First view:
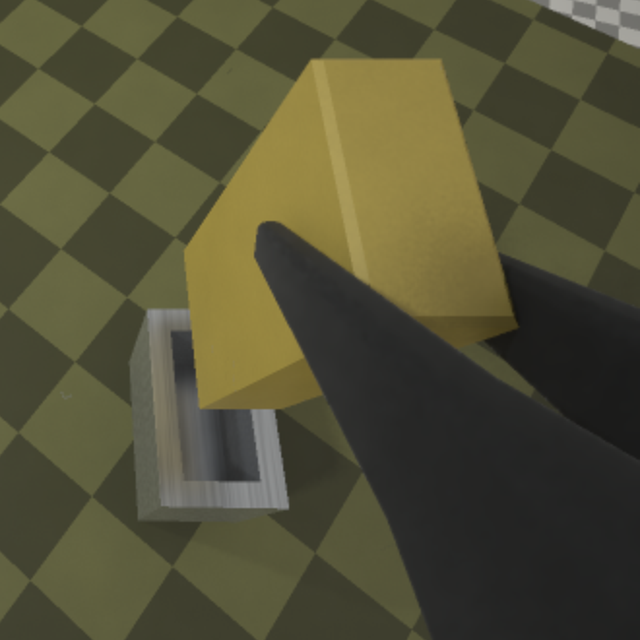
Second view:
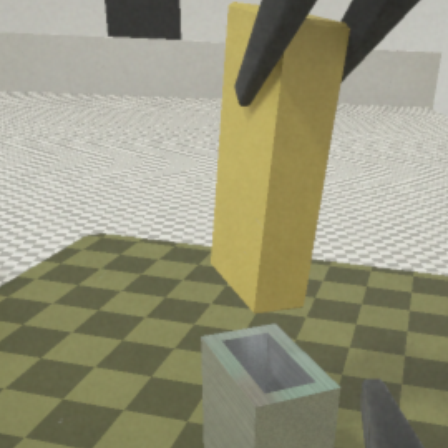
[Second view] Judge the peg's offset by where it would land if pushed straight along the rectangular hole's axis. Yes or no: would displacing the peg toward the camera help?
Yes
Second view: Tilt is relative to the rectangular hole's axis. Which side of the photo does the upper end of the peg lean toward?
The right.
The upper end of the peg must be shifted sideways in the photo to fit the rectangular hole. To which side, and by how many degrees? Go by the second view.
Left, 4.7°
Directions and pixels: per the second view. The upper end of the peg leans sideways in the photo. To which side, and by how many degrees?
Right, 4.7°
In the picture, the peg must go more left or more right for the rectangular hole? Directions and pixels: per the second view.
More right
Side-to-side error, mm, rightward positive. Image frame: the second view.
-5.2 mm
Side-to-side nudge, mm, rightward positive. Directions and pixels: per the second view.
5.2 mm
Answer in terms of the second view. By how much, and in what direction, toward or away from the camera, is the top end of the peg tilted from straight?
3.0° toward the camera
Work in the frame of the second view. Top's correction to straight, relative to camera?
3.0° away from the camera.
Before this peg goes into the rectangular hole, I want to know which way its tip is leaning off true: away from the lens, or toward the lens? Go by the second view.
Away from the lens
